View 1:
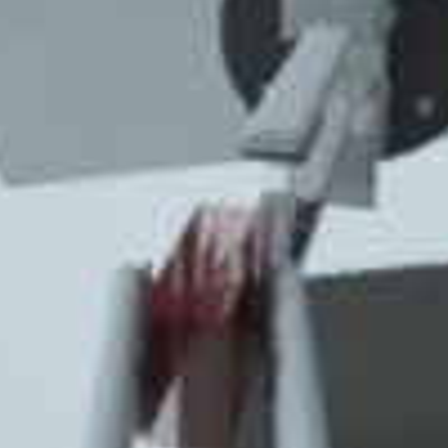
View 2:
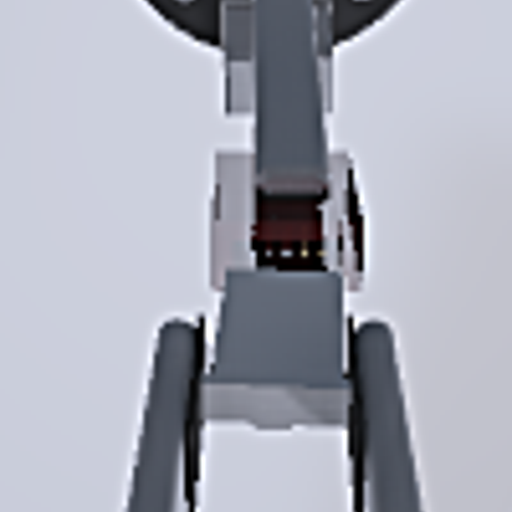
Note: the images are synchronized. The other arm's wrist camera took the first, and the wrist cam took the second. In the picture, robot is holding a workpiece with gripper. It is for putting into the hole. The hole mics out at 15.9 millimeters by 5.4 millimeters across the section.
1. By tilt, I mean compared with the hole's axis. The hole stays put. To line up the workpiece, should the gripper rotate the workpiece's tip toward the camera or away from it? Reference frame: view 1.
Rotate the tip 6.5° away from the camera.
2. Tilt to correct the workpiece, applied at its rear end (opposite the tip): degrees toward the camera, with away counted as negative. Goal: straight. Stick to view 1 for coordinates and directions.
6.5°
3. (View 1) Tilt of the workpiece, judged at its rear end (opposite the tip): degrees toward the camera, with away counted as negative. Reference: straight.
-6.5°
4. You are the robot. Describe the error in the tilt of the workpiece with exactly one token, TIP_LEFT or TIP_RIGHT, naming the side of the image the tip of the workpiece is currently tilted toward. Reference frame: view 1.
TIP_RIGHT
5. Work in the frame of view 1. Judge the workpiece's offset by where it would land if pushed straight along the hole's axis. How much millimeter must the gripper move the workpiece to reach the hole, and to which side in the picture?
3.2 mm to the left
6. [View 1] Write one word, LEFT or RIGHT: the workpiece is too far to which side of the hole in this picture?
RIGHT
